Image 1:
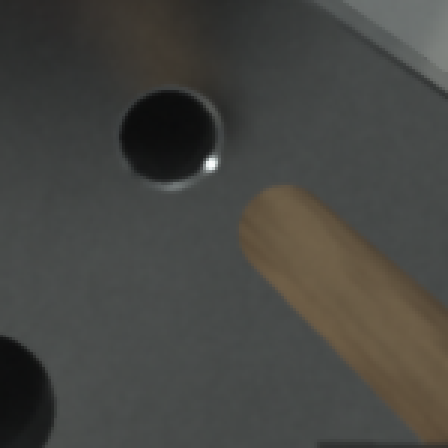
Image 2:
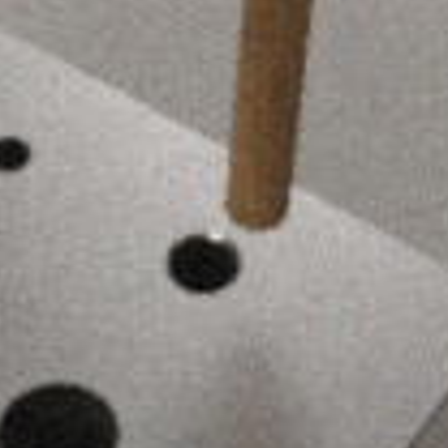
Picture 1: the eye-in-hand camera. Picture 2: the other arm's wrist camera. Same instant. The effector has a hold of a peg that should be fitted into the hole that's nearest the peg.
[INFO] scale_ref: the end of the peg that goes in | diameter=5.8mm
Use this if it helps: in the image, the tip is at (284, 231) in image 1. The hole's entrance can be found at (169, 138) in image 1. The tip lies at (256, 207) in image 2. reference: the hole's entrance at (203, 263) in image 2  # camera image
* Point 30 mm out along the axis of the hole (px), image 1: (280, 294)
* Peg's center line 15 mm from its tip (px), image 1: (365, 306)
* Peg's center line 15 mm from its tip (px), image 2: (268, 97)
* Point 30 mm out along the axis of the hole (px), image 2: (203, 59)
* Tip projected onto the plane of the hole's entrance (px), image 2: (254, 284)
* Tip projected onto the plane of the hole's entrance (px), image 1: (239, 173)
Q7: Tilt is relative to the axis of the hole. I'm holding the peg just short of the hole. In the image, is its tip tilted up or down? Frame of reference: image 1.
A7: Down
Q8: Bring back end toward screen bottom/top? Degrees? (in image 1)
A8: Toward screen bottom, 2.5°
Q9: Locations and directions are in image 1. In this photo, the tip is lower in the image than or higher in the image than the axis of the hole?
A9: Lower
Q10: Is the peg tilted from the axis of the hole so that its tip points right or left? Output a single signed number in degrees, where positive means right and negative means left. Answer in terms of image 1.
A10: -2.7
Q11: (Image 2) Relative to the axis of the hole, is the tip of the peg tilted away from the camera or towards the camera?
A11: Towards
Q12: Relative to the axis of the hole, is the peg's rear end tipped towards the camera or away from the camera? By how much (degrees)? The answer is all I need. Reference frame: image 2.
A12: 2.5 deg away
